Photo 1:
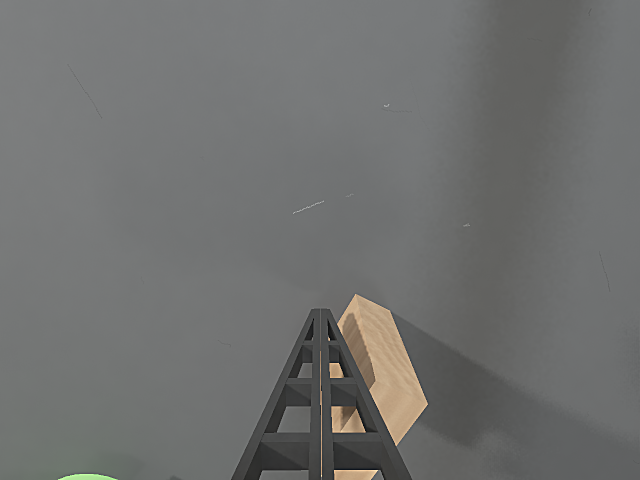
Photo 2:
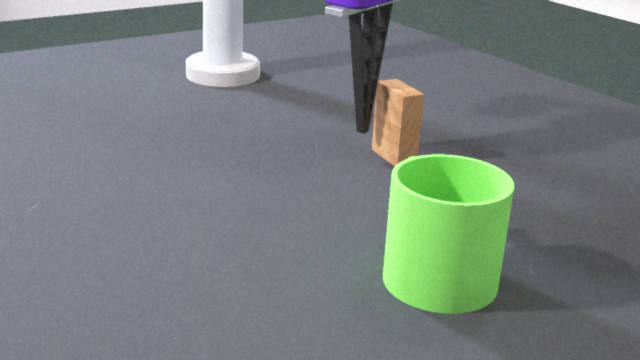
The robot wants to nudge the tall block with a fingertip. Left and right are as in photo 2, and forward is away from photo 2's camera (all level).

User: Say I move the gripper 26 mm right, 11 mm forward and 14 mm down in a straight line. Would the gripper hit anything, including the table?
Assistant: Yes.
